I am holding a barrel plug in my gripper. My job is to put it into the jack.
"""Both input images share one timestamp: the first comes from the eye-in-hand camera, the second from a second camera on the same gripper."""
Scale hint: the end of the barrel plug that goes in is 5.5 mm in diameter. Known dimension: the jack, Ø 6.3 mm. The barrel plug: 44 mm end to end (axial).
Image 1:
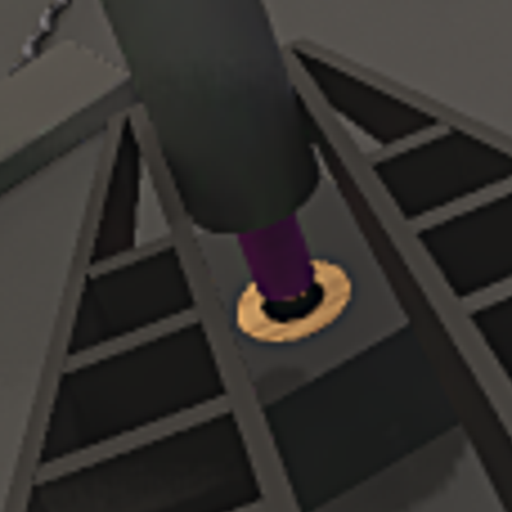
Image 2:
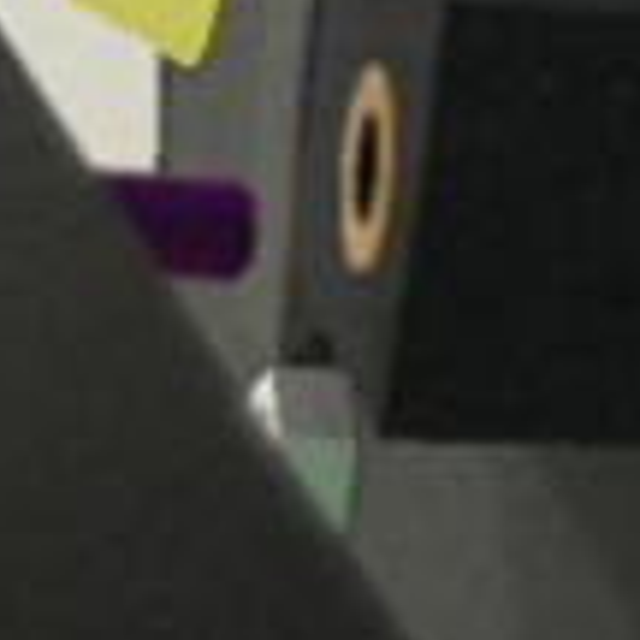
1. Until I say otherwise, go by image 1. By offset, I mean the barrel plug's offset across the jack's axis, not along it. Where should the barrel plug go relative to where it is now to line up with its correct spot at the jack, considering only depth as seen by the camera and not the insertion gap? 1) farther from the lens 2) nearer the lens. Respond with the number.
1

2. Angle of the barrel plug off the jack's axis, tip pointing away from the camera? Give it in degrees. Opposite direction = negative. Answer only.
0.0

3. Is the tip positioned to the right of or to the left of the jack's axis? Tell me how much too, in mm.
0 mm

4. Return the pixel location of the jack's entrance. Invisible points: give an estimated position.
(293, 300)

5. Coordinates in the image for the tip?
(288, 286)

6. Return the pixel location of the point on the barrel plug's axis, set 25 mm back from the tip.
(201, 50)

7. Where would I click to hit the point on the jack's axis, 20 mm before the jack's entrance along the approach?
(230, 129)

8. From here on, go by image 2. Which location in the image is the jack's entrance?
(366, 168)

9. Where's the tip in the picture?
(251, 231)

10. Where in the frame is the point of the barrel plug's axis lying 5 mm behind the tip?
(152, 225)

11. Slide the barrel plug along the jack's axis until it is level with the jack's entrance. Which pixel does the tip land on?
(387, 239)

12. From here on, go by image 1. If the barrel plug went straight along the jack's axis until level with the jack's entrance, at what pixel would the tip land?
(308, 344)
